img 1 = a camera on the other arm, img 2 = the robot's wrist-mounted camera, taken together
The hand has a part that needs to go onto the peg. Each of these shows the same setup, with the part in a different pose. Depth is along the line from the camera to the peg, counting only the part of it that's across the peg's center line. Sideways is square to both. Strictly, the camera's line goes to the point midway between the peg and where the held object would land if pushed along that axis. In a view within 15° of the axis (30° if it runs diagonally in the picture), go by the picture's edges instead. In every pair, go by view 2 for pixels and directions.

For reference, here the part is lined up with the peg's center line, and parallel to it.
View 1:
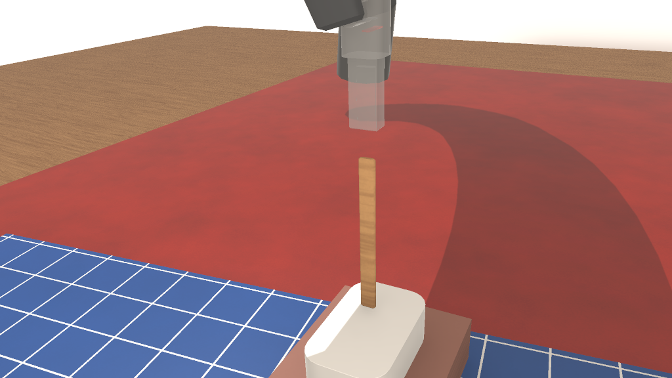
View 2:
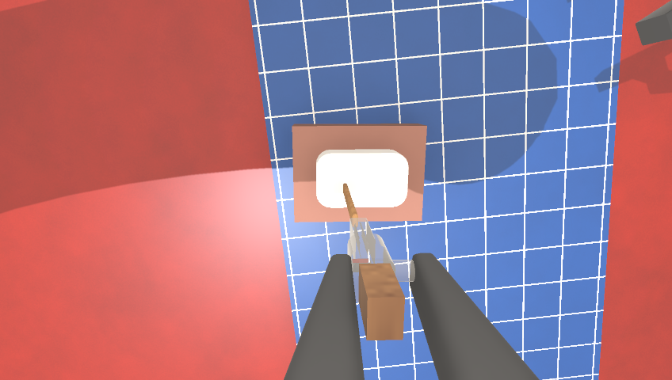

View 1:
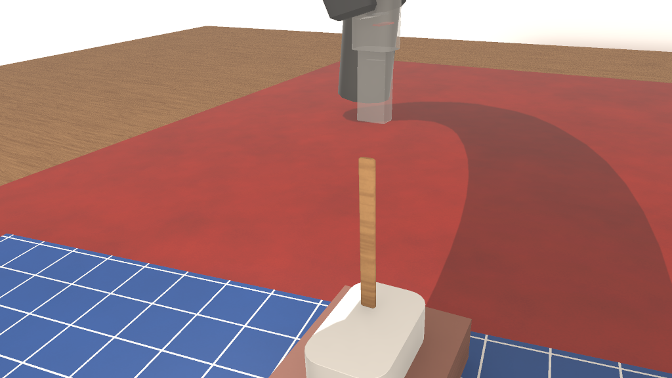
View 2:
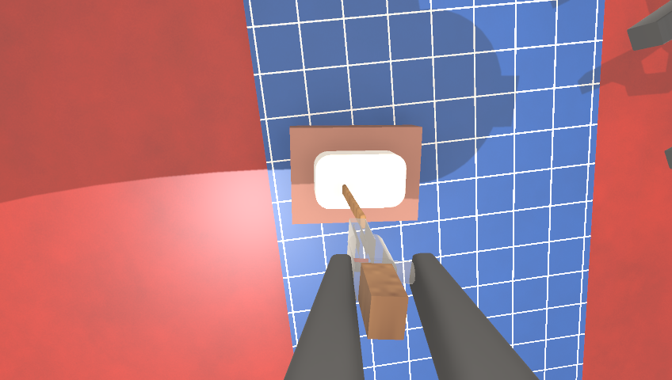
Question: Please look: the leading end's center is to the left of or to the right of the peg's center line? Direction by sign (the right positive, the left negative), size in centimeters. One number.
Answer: -0.40
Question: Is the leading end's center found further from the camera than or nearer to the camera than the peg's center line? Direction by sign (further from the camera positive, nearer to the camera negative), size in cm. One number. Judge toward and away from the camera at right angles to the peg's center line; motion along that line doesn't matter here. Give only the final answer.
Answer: -0.28
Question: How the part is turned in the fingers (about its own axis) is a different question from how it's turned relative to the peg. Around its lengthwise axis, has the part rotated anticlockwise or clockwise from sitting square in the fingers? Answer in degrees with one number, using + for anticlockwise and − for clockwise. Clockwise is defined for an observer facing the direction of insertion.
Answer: -4
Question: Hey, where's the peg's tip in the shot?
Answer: [363, 222]
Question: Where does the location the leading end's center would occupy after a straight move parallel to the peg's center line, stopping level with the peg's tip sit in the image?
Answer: [351, 221]
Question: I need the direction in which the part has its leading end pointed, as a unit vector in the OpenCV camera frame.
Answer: [-0.05, -0.22, 0.97]

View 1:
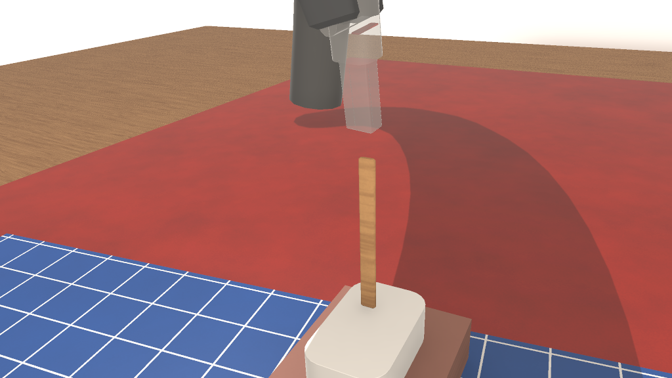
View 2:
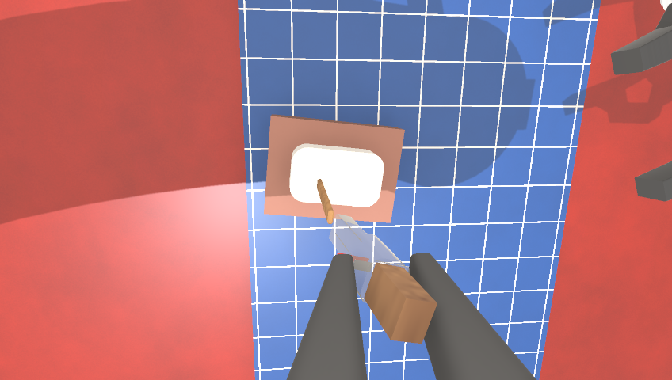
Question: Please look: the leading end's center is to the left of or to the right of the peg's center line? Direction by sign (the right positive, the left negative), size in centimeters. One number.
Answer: 0.21
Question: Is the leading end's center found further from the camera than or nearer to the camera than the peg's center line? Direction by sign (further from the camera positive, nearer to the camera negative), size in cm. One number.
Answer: 0.09
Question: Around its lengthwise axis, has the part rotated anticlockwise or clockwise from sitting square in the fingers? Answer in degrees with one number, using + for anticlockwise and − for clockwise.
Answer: -17
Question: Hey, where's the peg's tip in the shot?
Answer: [330, 217]
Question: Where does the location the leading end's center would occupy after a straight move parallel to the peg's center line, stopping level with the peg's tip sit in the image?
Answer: [336, 217]
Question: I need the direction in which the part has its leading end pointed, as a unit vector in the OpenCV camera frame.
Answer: [-0.26, -0.26, 0.93]
